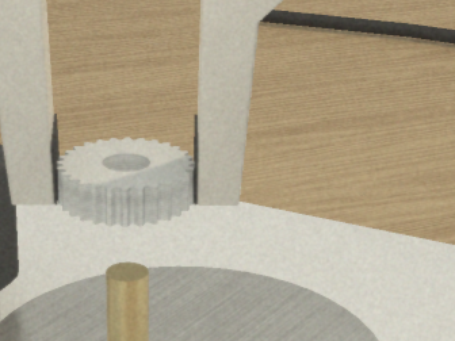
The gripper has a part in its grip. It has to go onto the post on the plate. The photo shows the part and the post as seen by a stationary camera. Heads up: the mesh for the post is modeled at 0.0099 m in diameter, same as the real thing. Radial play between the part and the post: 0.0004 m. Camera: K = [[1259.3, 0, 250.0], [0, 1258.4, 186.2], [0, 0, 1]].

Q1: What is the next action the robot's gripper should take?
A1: It's lined up and straight, so guide it straight on.
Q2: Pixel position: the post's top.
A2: (127,271)
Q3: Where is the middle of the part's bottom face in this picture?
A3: (126,198)
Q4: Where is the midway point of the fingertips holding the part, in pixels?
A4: (126,188)
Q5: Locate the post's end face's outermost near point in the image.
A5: (127,281)
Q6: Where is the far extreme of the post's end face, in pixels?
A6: (127,262)
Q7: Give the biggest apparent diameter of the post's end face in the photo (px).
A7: 43 px
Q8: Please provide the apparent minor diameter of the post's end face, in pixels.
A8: 20 px
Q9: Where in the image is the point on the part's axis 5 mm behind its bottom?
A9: (126,177)
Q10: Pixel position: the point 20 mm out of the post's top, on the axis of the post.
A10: (126,192)
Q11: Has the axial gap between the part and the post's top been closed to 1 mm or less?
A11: no
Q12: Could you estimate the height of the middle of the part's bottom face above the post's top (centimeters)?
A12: 1.87 cm
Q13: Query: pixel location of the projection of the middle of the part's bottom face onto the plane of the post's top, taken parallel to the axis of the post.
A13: (127,271)
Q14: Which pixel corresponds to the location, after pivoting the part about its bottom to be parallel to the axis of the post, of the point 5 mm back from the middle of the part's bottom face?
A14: (126,177)
